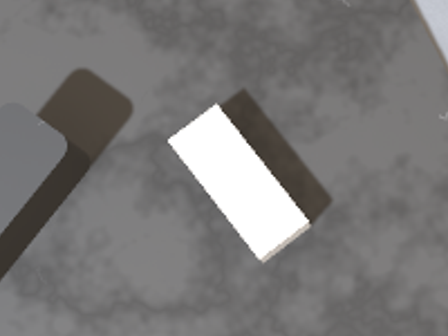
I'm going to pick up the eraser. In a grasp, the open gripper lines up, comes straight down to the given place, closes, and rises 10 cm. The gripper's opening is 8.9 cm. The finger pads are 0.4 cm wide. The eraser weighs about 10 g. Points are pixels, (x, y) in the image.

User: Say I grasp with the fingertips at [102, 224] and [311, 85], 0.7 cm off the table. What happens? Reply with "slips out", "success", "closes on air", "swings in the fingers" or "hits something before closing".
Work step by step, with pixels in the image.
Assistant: Way in: clear.
The fingers overlap it by 0.5 cm from their tips.
Width at the pads: 2.1 cm
Once gripped, the pads press on it about 5° from head-on.
Weight: about 10 g
Center of mass: [240, 184], 1.5 cm horizontally from the middle of where it's gripped
The pads can hold that.
Answer: success
